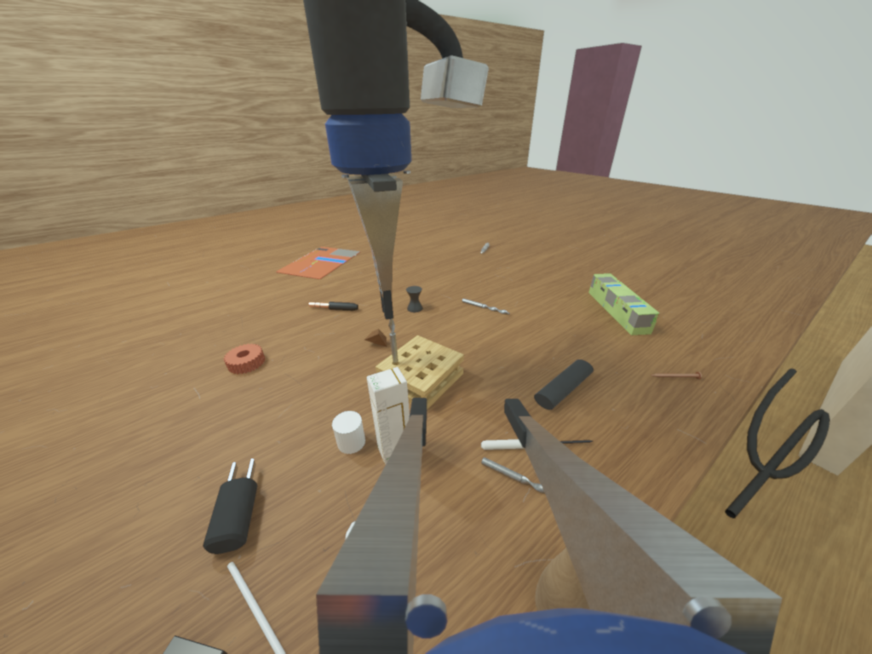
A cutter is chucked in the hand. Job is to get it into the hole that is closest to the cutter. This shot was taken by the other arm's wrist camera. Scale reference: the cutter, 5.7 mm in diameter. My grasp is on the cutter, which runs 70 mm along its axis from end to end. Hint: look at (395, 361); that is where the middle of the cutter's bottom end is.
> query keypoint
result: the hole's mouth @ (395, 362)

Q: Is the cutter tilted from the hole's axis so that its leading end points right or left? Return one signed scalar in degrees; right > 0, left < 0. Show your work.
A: Leading end at (395, 361)
30 mm back along its center line: (392, 334)
If it were straight, that would be at (393, 335)
The difference has a component of 0.3 px left
At about 1.09 px/mm, that's 0.3 / 1.09 = 0.3 mm
Its rear end leans asin(0.3 / 30) = 1° that way, so its leading end points right
Final answer: 1
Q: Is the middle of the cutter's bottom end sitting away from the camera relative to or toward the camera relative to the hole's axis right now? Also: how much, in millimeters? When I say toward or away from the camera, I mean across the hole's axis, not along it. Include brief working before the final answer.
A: Leading end at (395, 361), hole at (395, 362)
Gap along the axis ≈ 2.6 mm
Pushed straight in, it lands at (395, 363)
Its miss has a component of 0.4 px toward the camera
Scale that way ≈ 0.64 px/mm
Offset = 0.4 / 0.64 = 0.6 mm
Final answer: toward, 0.6 mm
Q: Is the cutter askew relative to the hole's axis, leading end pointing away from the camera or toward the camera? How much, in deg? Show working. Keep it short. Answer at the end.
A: Leading end at (395, 361)
30 mm back along its center line: (392, 334)
If it were straight, that would be at (393, 335)
The difference has a component of 1.2 px away from the camera
At about 0.6 px/mm, that's 1.2 / 0.6 = 2.0 mm
Its rear end leans asin(2.0 / 30) = 4° that way, so its leading end points toward the camera
Final answer: toward, 4°
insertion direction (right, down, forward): [0.02, 0.83, 0.55]
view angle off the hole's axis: 51°
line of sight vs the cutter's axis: 55°
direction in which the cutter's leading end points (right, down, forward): [0.04, 0.86, 0.50]
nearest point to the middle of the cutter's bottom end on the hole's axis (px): (395, 360)
